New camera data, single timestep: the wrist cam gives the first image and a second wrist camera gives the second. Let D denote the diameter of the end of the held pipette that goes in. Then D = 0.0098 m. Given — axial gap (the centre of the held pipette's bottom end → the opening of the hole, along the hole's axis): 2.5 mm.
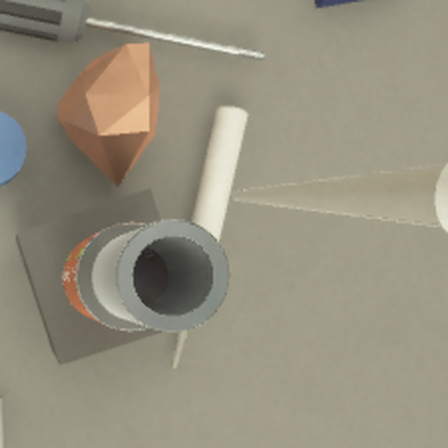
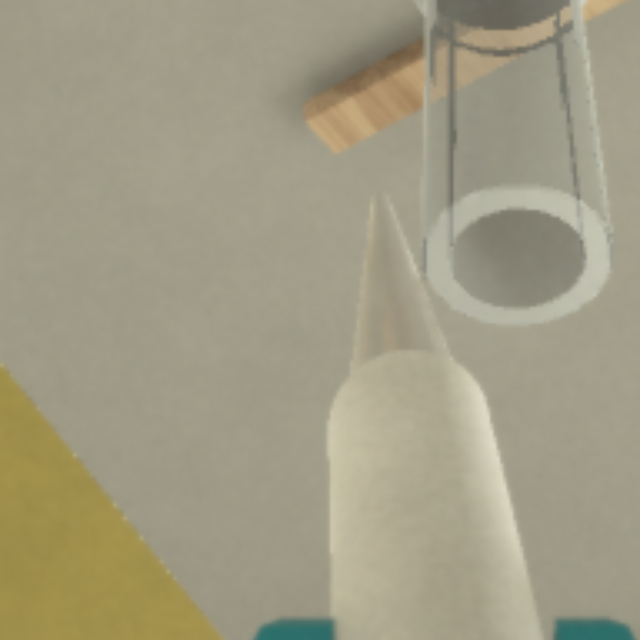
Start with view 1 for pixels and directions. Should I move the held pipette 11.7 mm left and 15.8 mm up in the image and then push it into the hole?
Not yet. That move goes the wrong way. Tilt the held pipette's tail end 23° left and 5° up in the image, pivoting on its tip. Move the held pipette 11.7 mm left and 15.8 mm down in the image. Then push it straight in.
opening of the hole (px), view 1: [173, 275]
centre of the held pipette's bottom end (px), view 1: [236, 195]
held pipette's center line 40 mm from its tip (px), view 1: [394, 195]
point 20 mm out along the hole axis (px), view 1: [192, 275]
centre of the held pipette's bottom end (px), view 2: [380, 199]
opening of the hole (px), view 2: [517, 259]
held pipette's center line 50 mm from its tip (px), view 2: [406, 403]
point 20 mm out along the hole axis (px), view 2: [525, 391]
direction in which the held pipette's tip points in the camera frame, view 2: [-0.08, -0.19, 0.98]
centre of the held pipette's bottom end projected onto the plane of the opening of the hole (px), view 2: [380, 184]
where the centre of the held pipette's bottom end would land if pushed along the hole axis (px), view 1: [232, 196]
